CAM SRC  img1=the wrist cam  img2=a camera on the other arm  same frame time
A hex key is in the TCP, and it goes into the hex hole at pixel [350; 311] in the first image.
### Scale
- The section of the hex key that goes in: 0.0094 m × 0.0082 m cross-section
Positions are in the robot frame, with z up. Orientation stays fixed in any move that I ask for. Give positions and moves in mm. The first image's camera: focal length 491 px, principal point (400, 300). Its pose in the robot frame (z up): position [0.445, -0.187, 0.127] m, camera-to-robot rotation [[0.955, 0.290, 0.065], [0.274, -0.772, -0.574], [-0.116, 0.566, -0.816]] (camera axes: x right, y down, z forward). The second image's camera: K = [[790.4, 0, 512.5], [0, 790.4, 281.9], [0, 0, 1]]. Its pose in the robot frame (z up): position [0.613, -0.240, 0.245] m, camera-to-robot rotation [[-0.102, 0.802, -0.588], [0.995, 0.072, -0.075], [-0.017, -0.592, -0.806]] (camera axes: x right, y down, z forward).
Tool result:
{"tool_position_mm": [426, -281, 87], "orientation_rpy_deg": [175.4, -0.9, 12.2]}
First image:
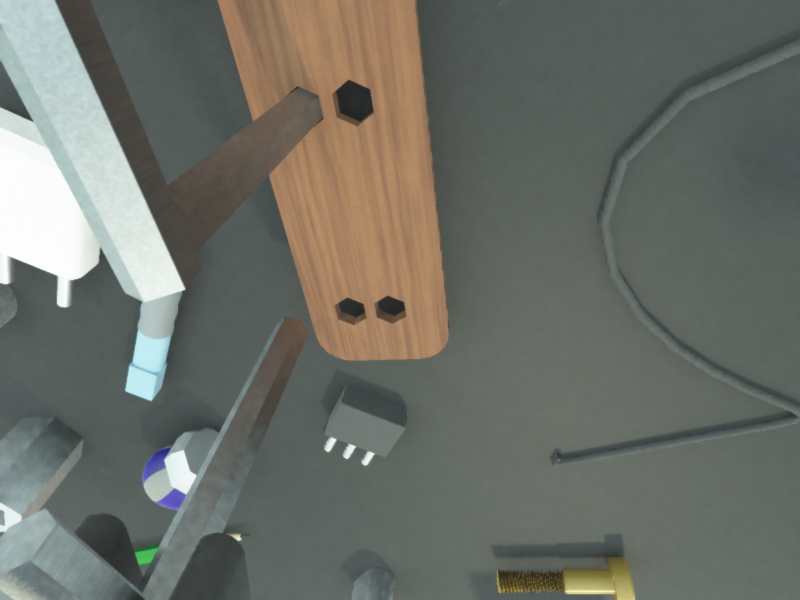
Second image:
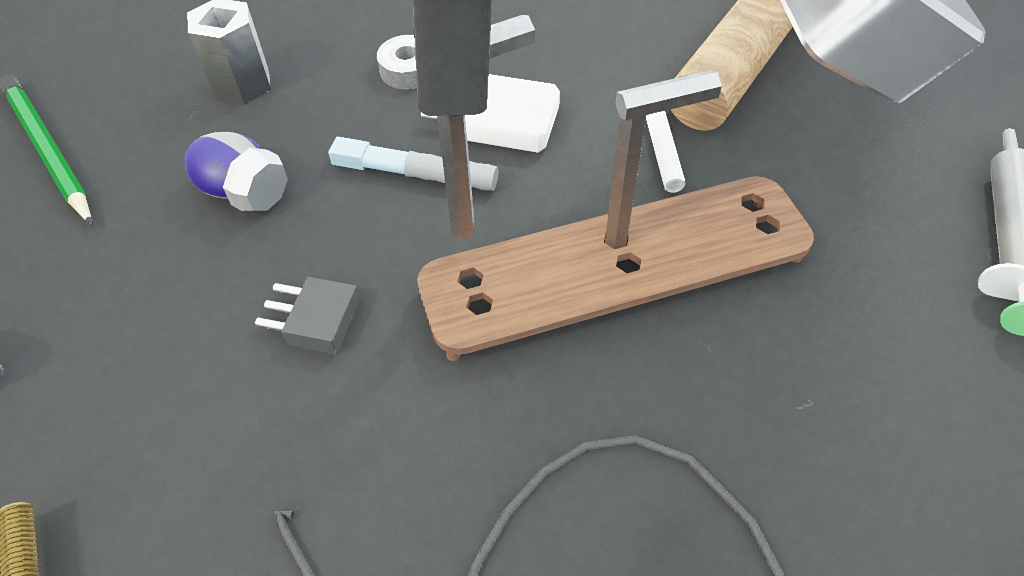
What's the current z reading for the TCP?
87 mm
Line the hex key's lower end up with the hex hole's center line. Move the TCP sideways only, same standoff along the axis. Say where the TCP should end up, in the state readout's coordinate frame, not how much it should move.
[440, -277, 87]
